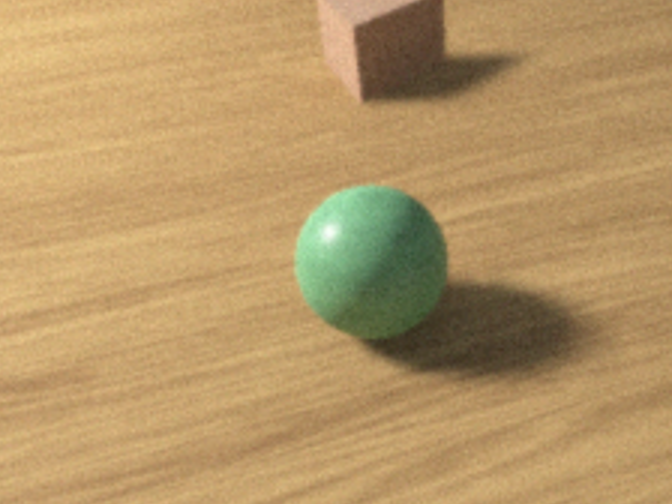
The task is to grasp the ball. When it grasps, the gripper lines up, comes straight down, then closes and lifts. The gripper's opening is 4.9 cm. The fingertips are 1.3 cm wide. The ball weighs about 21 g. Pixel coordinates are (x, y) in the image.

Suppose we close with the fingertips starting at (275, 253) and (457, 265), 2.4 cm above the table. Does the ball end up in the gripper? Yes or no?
Yes
